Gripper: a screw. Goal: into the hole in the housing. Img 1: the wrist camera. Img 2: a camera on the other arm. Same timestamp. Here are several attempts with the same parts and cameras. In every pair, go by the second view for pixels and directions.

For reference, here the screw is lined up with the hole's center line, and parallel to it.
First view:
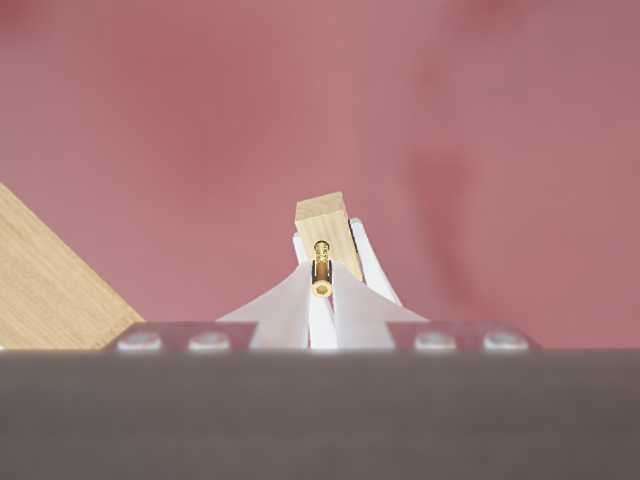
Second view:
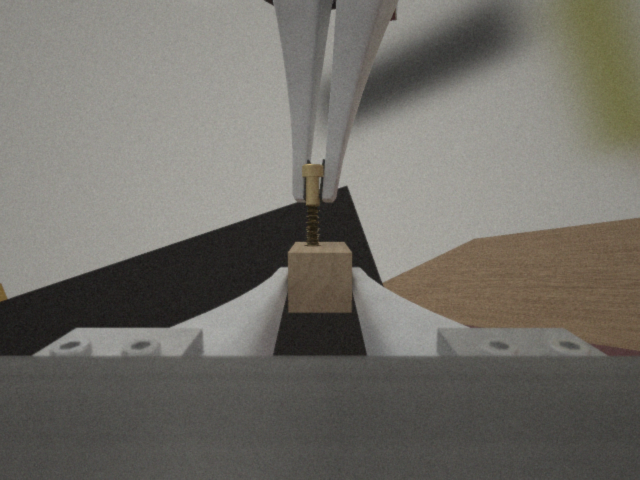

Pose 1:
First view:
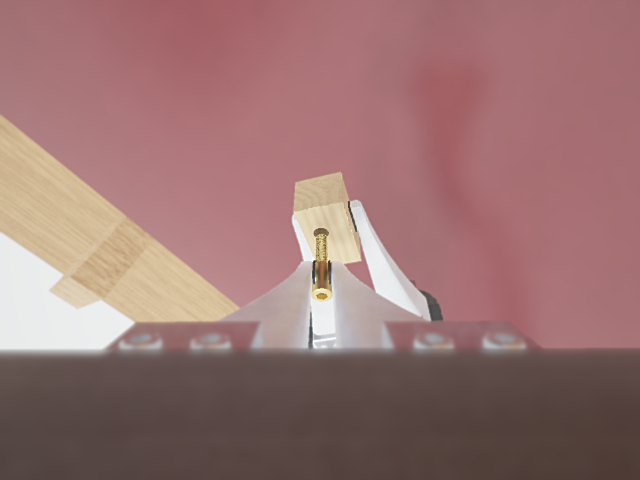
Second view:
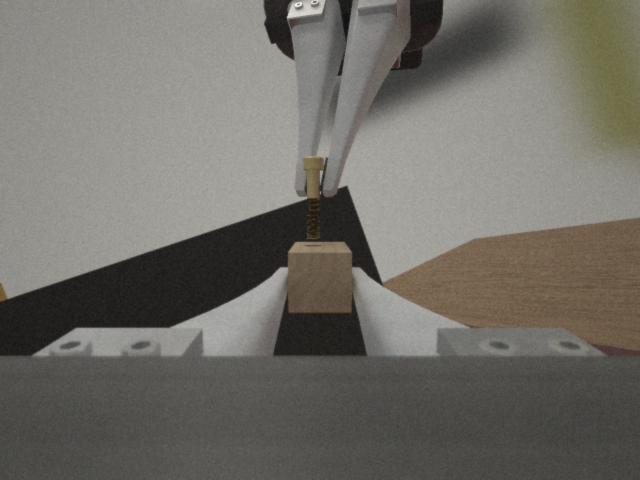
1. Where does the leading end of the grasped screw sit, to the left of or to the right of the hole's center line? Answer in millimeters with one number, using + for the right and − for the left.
0.2
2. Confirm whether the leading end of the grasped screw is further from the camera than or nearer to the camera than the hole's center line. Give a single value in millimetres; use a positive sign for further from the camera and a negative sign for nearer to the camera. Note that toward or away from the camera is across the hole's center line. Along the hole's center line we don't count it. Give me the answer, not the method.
-0.2
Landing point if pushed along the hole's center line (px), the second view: (313,245)
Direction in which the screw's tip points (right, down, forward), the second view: [0.00, 1.00, 0.08]

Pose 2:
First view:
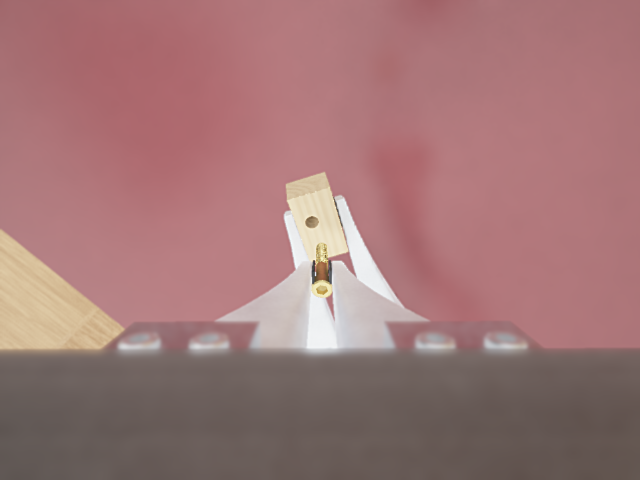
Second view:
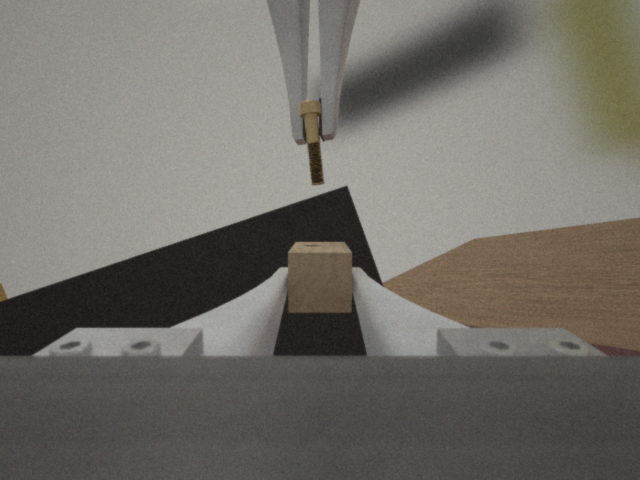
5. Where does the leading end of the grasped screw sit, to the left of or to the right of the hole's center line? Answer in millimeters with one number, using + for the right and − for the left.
1.9
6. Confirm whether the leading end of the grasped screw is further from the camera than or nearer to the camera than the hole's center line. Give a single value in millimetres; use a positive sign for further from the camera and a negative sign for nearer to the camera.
-0.7
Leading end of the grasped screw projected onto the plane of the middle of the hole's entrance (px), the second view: (318,245)
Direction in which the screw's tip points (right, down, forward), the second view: [0.11, 0.99, 0.04]

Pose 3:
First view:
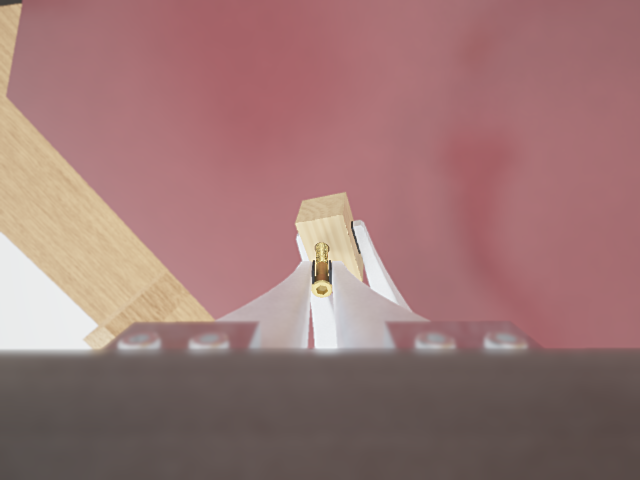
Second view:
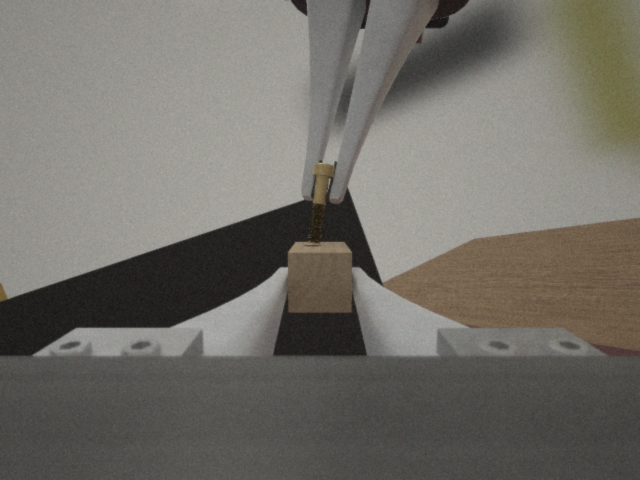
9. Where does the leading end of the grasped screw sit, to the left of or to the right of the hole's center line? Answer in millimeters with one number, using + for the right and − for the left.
0.4
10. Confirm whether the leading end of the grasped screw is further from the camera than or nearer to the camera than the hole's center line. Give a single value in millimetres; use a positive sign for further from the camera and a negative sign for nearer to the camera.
1.2
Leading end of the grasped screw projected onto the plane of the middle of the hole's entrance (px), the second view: (313,245)
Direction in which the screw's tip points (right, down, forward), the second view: [-0.14, 0.99, 0.03]
